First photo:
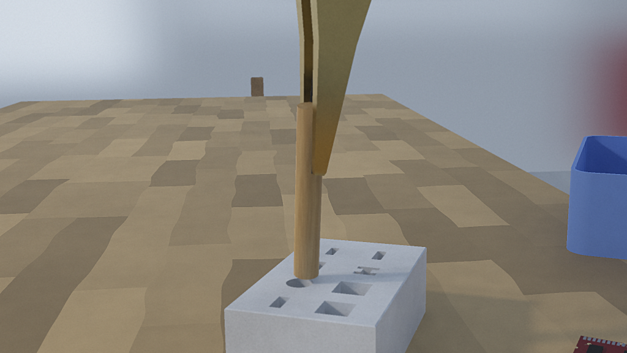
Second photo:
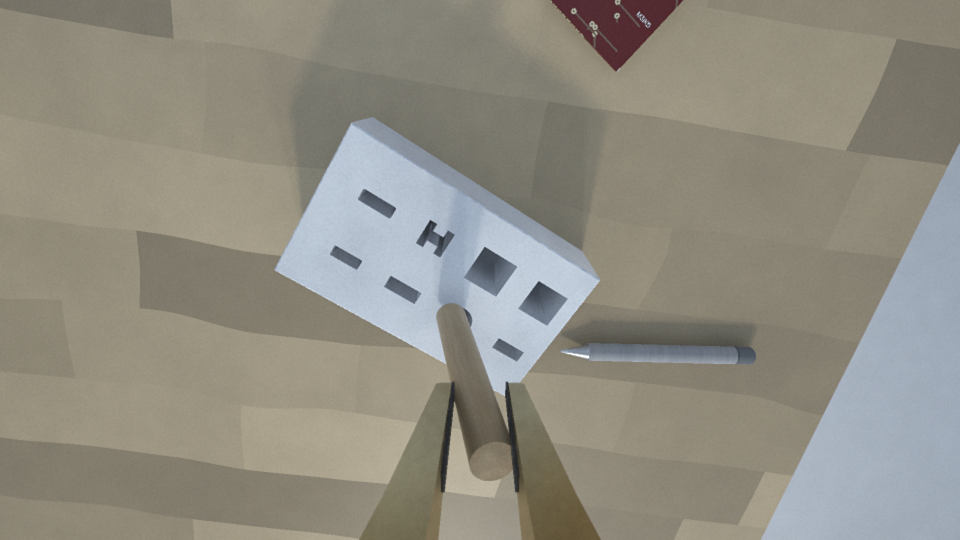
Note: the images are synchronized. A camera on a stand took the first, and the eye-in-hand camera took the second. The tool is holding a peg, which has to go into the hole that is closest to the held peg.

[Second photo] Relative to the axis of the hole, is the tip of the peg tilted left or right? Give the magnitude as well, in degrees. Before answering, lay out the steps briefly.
Tip at (450, 316)
50 mm back along its center line: (474, 397)
If it were straight, that would be at (440, 399)
The difference has a component of 33.7 px right
At about 3.73 px/mm, that's 33.7 / 3.73 = 9.0 mm
Its tail end leans asin(9.0 / 50) = 10° that way, so its tip points left
Answer: 10 degrees left
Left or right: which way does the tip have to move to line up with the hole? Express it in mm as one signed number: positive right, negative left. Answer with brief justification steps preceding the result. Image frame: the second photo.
Tip at (450, 316), hole at (456, 320)
Gap along the axis ≈ 3.3 mm
Pushed straight in, it lands at (451, 312)
Its miss has a component of 6.2 px left
Scale that way ≈ 2.69 px/mm
Offset = 6.2 / 2.69 = 2.3 mm
Answer: +2.3
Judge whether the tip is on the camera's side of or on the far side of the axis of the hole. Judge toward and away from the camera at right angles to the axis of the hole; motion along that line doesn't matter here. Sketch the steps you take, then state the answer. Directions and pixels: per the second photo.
The second photo: tip at (450, 316), hole at (456, 320)
The first photo: tip at (306, 273), hole at (299, 282)
Let g be the gap along the axis, d the offset away from the second photo's camera, and s the offset to the right in the second photo
s ≈ -2.3 mm
In the second photo it looks -1.3 mm out along the axis: 0.45 g + 0.89 d + 0.01 s = -1.3
In the first photo it looks 3.9 mm out along the axis: 0.94 g - 0.03 d - 0.34 s = 3.9
Solving: g = 3.2 mm, d = -3.1 mm
Answer: camera's side
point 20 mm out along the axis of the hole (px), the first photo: (298, 237)
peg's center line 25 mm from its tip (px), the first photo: (307, 220)
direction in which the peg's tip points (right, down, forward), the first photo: [-0.03, 0.93, 0.37]
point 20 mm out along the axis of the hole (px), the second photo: (454, 347)
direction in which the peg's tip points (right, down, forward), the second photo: [-0.18, -0.35, 0.92]
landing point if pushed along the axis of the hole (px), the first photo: (306, 280)
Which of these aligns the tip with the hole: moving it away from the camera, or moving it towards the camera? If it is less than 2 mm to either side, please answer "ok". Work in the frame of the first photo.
towards
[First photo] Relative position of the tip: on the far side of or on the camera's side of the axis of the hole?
far side
